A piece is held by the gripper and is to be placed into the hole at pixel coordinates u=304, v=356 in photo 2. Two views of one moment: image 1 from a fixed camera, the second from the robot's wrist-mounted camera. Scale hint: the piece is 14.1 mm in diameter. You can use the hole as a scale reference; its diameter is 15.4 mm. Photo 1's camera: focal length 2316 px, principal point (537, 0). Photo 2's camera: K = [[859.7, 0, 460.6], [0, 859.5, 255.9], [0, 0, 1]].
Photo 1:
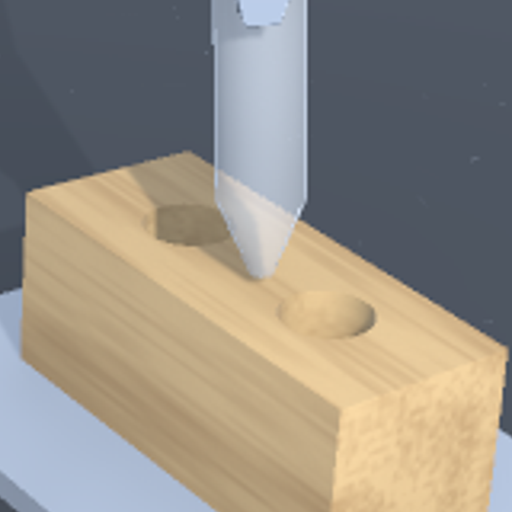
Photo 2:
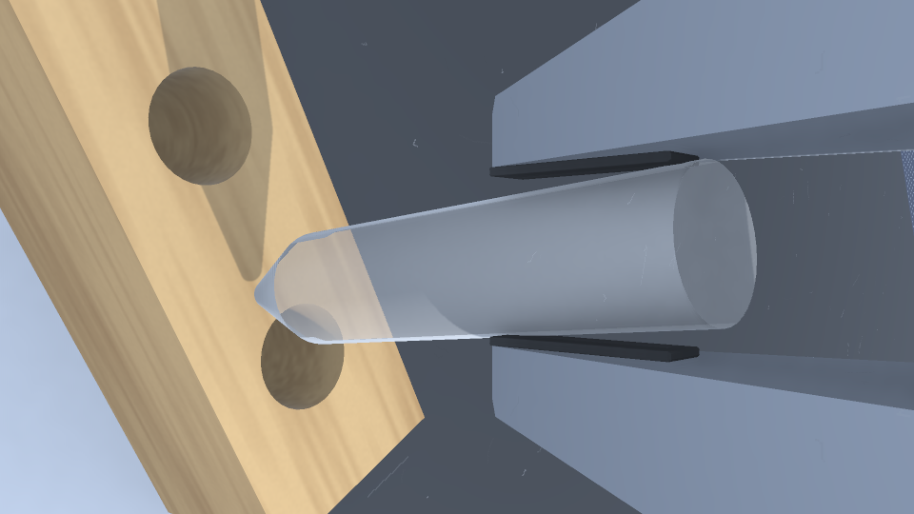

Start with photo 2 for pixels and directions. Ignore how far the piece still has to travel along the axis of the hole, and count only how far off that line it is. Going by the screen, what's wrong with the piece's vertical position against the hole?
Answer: It's high

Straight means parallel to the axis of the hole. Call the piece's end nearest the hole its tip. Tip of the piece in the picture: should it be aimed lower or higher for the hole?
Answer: higher

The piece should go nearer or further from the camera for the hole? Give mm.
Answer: Further, 10 mm.

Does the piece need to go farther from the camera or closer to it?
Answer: Farther from the camera, by 10 mm.

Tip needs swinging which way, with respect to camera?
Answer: Toward the camera.
